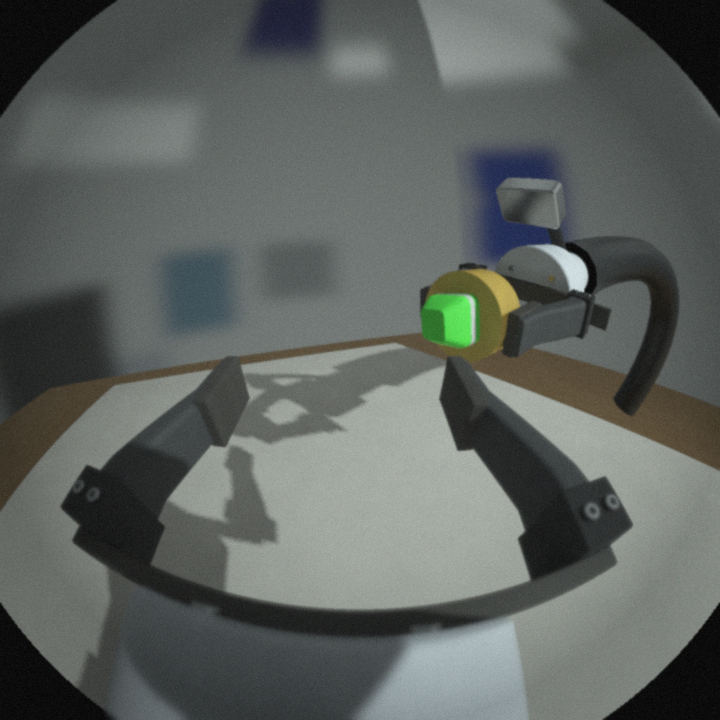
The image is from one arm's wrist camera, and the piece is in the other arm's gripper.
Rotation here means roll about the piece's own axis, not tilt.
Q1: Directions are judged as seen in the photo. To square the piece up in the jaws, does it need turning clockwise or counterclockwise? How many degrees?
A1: clockwise, 11°
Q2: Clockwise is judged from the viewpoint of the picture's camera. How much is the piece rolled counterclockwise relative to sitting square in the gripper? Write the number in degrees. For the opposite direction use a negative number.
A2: +11
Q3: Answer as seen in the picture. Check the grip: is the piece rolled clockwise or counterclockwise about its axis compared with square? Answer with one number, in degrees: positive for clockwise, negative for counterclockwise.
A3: -11
